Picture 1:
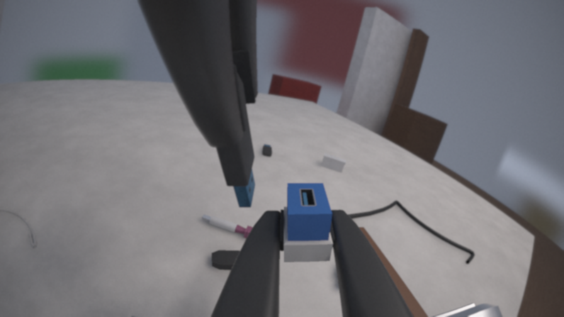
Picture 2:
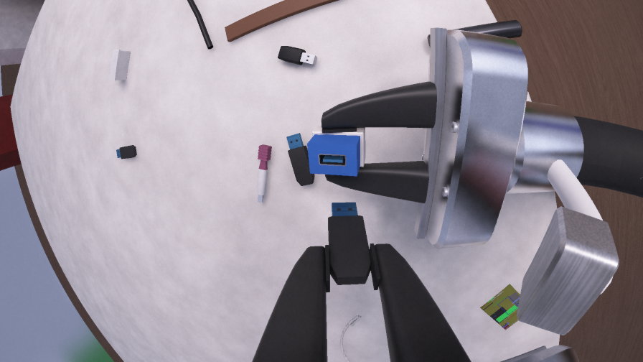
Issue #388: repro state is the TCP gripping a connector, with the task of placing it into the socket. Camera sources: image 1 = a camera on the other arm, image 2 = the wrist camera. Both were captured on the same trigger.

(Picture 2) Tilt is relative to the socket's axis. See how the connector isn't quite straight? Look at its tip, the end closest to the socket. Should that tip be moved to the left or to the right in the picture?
Right
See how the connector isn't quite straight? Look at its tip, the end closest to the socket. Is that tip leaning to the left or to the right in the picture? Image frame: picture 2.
Left
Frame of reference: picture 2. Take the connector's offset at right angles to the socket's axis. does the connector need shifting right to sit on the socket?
no
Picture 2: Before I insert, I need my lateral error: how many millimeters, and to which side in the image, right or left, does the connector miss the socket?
13.5 mm, right
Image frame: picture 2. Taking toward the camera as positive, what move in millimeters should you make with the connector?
19.4 mm
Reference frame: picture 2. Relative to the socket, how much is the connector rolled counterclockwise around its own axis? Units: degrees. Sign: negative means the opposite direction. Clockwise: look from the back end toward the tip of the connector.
-3
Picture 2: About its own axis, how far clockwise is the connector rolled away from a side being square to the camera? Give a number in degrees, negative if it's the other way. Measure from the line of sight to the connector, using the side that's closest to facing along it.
6
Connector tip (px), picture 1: (247, 195)
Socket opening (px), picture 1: (307, 197)
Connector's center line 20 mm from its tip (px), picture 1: (237, 152)
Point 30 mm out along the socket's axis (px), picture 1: (310, 122)
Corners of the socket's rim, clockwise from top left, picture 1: (300, 189), (311, 189), (315, 205), (302, 205)
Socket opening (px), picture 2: (332, 159)
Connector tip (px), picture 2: (343, 205)
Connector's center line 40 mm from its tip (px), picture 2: (350, 268)
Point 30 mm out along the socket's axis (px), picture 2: (315, 192)
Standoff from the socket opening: 3.8 mm
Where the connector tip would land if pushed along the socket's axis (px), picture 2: (344, 201)
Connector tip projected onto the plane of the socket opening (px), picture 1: (248, 204)
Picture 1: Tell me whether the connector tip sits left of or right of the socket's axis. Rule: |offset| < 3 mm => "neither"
Left
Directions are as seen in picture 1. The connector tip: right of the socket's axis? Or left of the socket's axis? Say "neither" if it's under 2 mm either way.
Left
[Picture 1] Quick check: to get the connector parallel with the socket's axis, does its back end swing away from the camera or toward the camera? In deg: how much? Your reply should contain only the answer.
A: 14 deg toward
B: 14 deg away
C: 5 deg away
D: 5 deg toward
B
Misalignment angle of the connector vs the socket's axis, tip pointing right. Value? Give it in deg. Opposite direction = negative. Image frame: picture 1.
4
